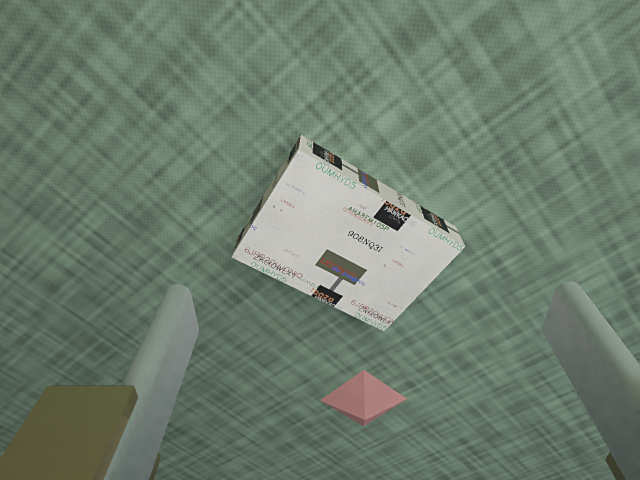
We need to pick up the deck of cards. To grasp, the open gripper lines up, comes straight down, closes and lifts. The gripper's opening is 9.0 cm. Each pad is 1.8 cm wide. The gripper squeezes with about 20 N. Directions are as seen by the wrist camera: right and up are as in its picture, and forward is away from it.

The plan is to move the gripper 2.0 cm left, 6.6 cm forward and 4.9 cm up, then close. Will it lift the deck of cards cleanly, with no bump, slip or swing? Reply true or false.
false

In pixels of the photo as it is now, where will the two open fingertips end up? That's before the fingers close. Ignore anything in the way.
[192, 163] and [414, 160]

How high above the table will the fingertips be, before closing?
0.8 cm

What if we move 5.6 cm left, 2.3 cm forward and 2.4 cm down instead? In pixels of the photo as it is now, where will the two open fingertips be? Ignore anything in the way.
[34, 374] and [324, 374]

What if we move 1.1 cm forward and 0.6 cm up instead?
[206, 284] and [527, 282]
